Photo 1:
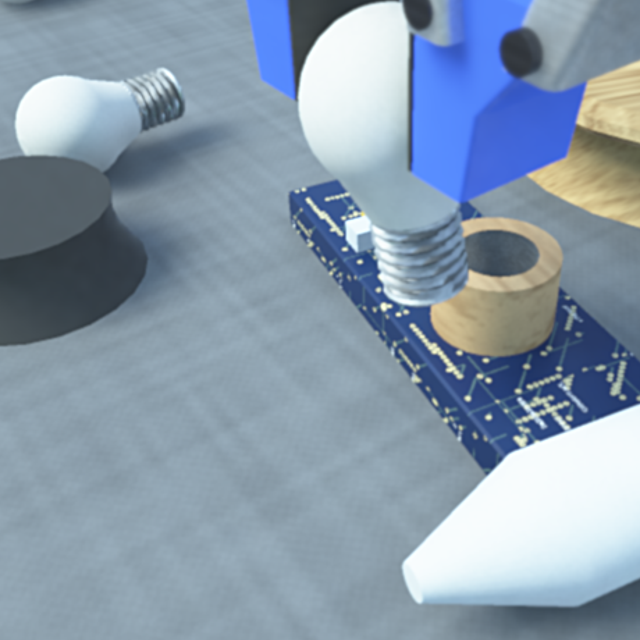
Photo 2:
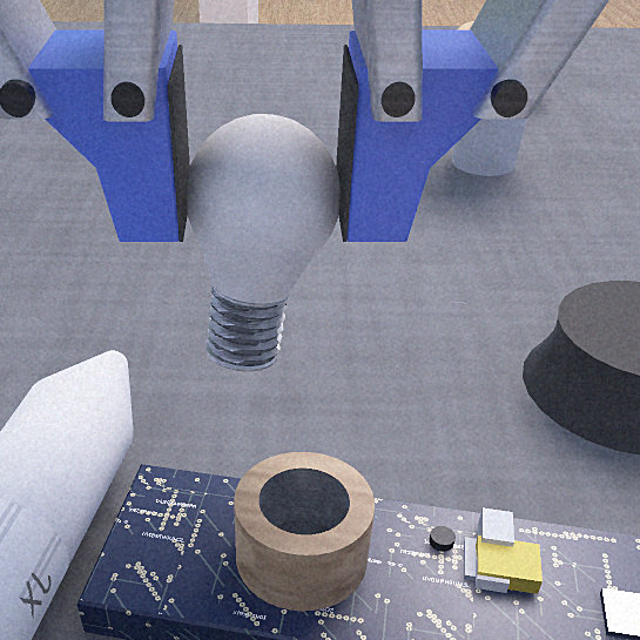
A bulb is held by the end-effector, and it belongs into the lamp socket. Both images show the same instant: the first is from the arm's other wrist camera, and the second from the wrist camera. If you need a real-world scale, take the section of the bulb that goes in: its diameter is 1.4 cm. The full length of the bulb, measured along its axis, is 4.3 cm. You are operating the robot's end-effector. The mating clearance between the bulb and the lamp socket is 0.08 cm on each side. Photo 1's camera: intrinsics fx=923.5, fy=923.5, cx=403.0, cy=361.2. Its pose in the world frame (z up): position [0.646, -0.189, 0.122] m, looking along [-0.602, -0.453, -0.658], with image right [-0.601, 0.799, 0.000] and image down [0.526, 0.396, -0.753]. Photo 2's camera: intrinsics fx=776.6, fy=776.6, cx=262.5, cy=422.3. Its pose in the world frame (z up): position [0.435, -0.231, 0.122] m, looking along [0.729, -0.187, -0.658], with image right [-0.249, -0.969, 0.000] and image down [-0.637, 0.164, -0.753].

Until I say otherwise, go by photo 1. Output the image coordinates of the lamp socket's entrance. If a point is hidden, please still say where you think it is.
(497, 252)

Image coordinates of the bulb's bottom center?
(426, 282)

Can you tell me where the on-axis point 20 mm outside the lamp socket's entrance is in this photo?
(505, 155)

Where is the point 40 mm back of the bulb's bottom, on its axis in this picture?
(379, 29)

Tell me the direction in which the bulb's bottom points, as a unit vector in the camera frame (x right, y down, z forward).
[0.17, 0.77, 0.62]

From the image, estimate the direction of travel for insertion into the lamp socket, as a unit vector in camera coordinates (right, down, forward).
[0.00, 0.75, 0.66]

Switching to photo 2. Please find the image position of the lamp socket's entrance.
(304, 500)

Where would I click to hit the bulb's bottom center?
(241, 353)

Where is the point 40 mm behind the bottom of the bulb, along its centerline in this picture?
(271, 134)

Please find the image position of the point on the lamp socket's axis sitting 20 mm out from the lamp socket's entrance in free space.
(308, 410)

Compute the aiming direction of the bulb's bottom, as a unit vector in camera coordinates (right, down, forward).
[-0.13, 0.81, 0.57]

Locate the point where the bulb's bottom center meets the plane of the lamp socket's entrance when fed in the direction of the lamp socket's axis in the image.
(242, 401)

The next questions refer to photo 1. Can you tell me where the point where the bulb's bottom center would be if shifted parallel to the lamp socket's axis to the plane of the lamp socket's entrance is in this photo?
(425, 339)

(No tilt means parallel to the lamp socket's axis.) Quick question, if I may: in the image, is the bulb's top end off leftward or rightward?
It is off 10° leftward.

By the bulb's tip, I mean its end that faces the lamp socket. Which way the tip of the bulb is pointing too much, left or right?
It points too much to the right.

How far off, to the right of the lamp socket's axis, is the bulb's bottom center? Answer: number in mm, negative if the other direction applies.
-11.7

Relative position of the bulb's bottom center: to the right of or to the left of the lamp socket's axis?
left

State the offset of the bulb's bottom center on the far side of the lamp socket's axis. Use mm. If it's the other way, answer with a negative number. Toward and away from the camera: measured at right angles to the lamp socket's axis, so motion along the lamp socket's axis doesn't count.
-26.2

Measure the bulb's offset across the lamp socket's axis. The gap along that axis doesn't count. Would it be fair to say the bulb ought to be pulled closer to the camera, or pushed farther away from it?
pushed

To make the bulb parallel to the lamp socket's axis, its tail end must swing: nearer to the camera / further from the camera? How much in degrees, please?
nearer, 1°
